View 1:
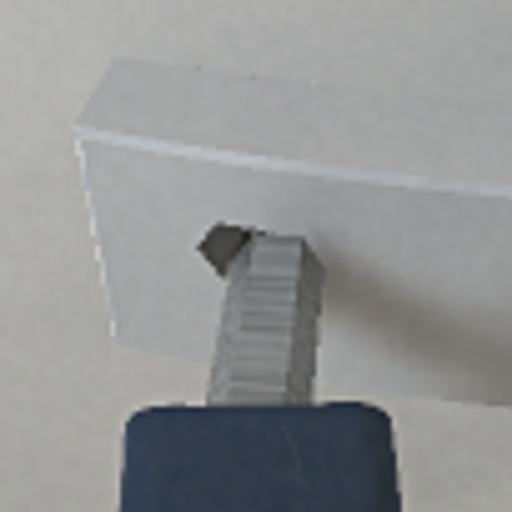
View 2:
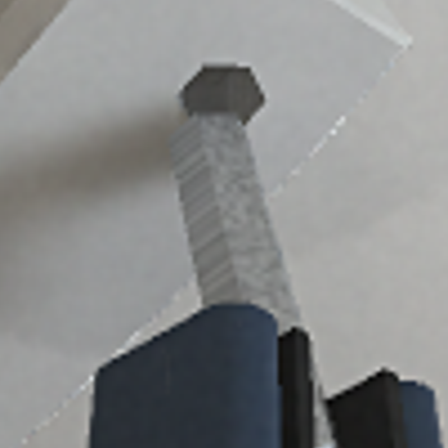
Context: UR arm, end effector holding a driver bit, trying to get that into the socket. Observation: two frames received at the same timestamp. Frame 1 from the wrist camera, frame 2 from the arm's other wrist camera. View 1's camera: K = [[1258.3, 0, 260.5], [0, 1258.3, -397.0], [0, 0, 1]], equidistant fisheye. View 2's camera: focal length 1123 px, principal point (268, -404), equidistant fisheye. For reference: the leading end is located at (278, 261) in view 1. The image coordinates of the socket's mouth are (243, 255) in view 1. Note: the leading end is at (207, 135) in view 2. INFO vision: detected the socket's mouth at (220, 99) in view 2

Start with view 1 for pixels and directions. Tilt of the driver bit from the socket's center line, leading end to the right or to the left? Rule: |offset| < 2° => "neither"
Left

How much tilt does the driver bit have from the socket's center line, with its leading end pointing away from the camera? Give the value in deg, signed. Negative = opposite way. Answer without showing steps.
+11

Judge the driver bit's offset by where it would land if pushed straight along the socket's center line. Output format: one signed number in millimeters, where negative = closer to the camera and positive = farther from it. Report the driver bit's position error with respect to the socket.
-2

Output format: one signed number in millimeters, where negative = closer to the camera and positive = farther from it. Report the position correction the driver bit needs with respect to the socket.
2

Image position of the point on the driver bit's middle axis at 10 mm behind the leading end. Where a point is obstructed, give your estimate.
(266, 348)

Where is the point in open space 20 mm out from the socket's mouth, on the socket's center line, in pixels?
(158, 457)

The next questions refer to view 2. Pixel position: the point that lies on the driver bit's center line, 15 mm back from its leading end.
(243, 279)

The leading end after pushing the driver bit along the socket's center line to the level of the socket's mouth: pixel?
(206, 130)

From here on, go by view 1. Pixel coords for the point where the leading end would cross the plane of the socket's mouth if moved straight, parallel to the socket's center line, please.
(281, 254)

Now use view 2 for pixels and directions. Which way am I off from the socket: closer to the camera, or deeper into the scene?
Deeper into the scene.

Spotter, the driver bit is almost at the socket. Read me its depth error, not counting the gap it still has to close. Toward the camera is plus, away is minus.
-3 mm
